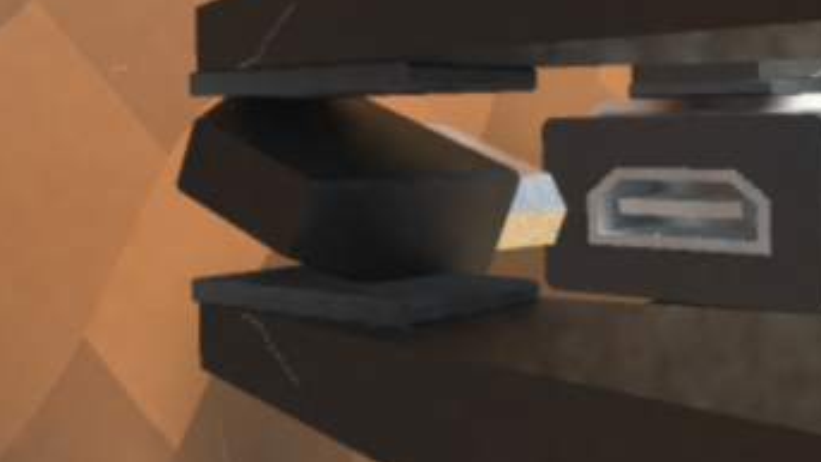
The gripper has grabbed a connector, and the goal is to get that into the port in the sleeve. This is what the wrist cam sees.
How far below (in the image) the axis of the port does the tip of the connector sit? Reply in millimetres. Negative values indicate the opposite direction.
-5
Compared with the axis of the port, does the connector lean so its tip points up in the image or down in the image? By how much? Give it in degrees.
Down, 2°
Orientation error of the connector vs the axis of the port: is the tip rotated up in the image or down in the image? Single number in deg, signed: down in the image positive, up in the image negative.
2
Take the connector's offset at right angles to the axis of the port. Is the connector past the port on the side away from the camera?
Yes
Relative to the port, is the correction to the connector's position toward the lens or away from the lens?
Toward the lens
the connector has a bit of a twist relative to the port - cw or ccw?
cw
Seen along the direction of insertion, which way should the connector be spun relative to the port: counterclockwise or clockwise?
It should be spun counterclockwise.
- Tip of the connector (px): (487, 176)
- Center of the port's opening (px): (674, 208)
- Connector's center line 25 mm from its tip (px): (262, 184)
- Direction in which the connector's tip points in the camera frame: [0.72, 0.01, 0.69]
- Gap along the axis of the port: 26 mm
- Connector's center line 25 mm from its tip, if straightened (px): (262, 199)
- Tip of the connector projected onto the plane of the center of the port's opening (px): (651, 159)
